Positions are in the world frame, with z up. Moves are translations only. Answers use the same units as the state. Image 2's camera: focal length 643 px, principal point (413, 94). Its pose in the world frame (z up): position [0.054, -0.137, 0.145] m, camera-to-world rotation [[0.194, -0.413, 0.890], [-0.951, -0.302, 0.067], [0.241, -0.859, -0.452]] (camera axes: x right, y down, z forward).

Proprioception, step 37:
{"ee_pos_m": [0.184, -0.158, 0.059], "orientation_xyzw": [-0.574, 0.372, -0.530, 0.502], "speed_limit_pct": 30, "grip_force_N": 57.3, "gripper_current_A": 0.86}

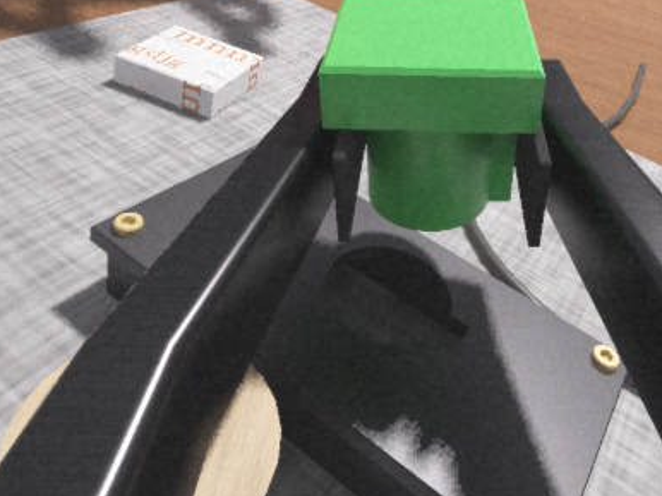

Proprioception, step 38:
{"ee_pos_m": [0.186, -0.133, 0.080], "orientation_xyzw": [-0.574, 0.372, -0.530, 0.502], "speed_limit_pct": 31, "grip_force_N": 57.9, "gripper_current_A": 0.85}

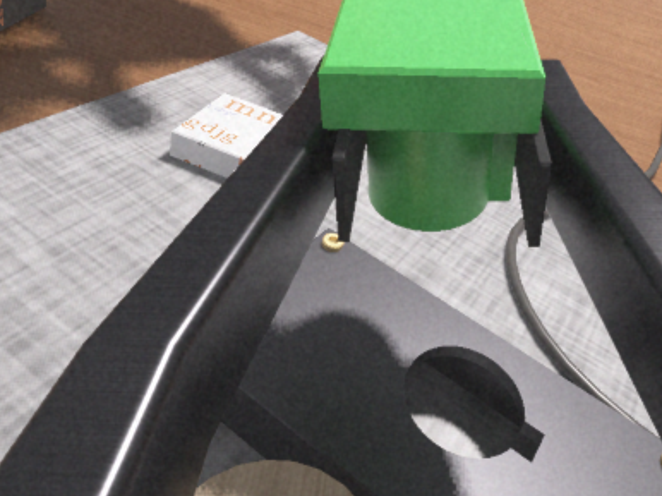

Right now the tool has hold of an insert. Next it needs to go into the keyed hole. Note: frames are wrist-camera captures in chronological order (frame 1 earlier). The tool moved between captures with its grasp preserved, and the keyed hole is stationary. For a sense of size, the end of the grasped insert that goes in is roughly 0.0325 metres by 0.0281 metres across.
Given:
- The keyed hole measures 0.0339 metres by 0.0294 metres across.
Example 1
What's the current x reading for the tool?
0.186
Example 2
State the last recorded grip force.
57.9 N
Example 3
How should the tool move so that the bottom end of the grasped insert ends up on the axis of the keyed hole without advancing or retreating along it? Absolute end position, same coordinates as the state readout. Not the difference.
[0.169, -0.156, 0.080]
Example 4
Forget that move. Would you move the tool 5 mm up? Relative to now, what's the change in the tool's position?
[0.000, 0.000, 0.005]
